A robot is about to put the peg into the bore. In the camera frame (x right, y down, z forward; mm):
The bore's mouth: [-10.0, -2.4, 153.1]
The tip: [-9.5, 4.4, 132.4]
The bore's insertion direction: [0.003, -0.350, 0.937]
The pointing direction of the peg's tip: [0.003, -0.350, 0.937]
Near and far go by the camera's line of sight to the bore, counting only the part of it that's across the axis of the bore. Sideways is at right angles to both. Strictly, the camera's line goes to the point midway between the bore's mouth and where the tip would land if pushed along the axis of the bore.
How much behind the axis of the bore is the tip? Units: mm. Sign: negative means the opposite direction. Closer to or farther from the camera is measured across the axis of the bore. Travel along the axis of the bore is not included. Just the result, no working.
-1.1

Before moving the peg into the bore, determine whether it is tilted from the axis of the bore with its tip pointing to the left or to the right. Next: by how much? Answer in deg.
0°

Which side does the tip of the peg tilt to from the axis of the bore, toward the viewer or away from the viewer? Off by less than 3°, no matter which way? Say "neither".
neither

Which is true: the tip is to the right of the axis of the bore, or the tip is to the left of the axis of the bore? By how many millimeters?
right, 0.4 mm
